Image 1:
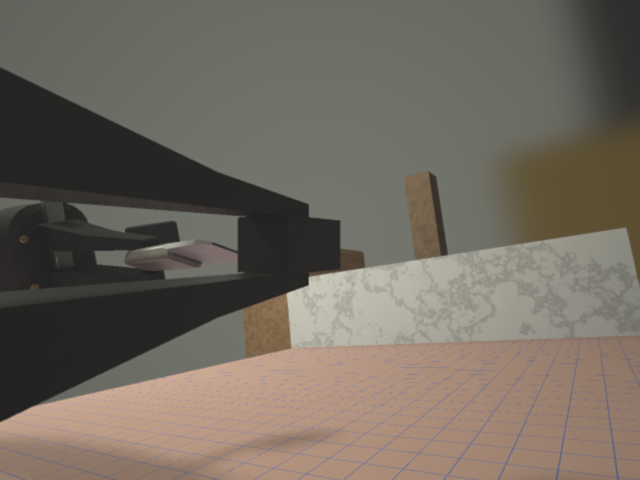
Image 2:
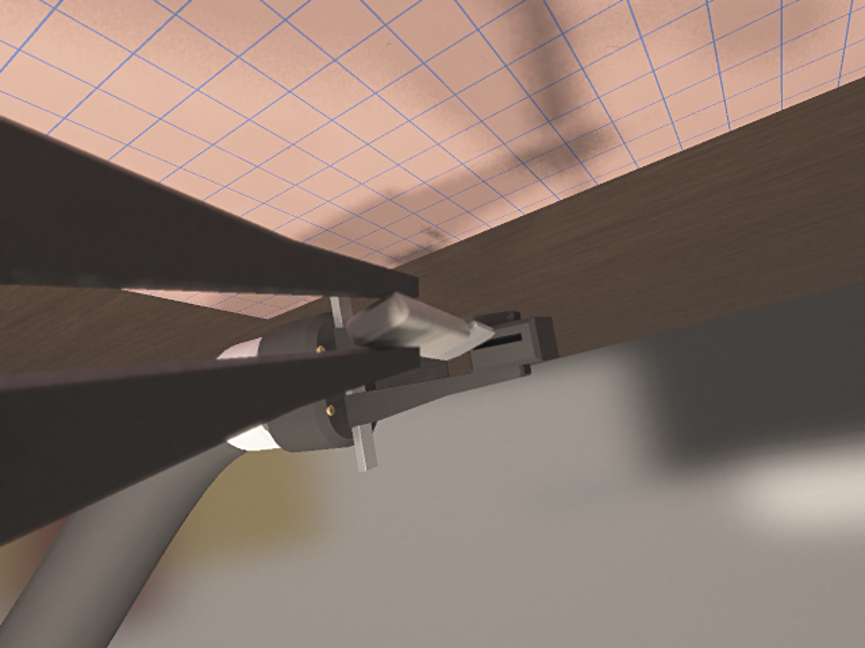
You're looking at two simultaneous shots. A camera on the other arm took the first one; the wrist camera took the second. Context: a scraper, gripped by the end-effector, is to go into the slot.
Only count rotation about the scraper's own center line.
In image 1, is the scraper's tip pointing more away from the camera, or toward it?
toward

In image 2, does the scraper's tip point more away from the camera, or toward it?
away

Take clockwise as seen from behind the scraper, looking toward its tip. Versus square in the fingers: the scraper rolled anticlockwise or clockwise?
anticlockwise

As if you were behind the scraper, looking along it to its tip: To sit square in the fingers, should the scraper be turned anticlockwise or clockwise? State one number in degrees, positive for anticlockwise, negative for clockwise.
-29

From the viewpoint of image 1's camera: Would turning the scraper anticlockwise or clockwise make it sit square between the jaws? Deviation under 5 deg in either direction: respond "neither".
anticlockwise
